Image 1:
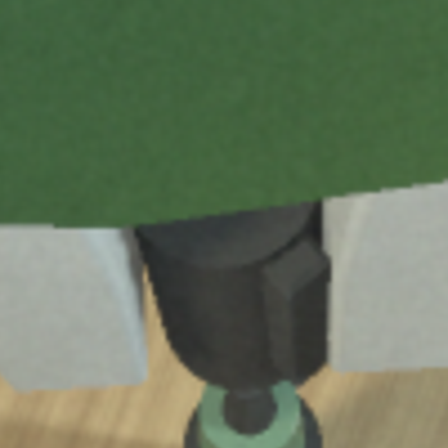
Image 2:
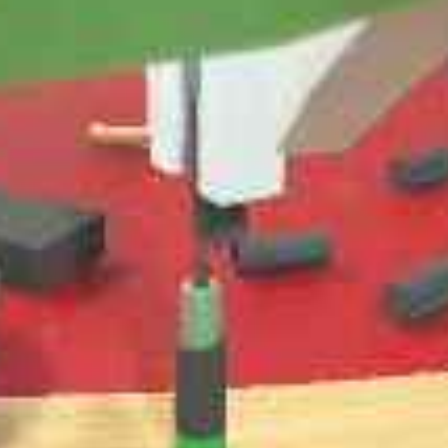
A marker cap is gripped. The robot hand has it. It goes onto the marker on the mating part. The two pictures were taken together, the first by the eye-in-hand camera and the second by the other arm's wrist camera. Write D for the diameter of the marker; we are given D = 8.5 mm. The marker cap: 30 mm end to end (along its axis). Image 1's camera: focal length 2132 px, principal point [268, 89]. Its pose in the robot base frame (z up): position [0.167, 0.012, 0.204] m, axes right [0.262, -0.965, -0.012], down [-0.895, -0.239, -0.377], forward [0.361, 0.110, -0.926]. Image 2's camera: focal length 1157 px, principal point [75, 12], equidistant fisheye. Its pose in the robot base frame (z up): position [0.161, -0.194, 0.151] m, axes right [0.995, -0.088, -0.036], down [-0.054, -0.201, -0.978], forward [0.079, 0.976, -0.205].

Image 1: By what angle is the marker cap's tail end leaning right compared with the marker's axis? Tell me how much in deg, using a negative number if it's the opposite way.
-1
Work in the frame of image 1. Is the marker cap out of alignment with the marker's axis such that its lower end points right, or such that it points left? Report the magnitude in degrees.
1° right
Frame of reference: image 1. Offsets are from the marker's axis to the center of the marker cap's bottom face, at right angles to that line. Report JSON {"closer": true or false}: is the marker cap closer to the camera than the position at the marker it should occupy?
{"closer": false}
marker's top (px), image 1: [247, 381]
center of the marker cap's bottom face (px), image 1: [244, 312]
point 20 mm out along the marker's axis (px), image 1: [240, 302]
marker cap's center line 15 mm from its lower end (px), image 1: [233, 248]
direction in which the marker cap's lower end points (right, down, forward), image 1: [0.04, 0.37, 0.93]
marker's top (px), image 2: [201, 250]
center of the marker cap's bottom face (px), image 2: [219, 236]
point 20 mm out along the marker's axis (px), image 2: [200, 159]
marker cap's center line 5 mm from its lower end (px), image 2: [219, 213]
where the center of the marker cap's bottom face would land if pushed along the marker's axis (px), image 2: [219, 246]
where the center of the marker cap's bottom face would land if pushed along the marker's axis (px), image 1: [244, 320]
